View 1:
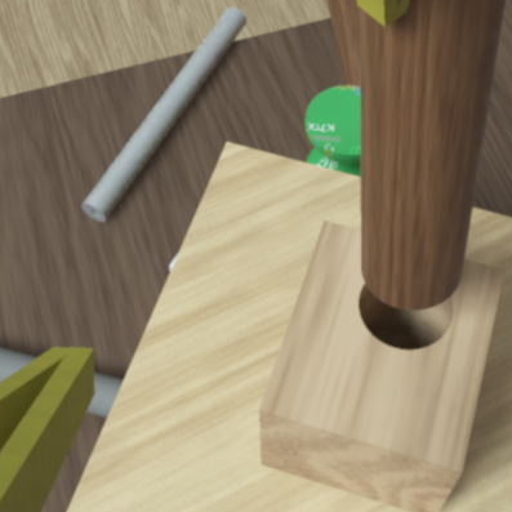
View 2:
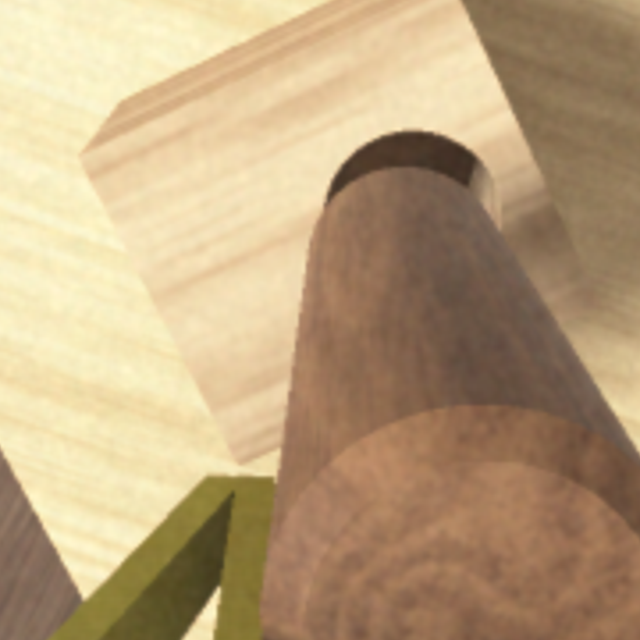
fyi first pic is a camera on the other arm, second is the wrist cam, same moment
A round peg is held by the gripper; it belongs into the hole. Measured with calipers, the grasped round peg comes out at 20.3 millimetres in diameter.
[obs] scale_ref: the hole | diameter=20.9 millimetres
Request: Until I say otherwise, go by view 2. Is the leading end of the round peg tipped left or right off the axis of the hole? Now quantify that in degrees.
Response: Right, 0.3°
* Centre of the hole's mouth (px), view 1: (405, 305)
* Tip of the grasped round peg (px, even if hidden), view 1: (411, 271)
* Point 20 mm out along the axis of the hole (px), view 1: (417, 262)
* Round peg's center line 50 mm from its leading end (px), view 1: (423, 106)
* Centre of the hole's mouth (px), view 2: (412, 217)
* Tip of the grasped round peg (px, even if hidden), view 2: (403, 260)
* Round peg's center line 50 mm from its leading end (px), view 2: (428, 373)
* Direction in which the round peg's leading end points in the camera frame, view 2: [0.04, -0.12, 0.99]
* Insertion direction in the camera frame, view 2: [0.03, -0.22, 0.98]
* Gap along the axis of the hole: 18.5 mm
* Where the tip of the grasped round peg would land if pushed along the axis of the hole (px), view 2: (397, 217)
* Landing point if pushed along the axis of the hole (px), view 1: (400, 311)
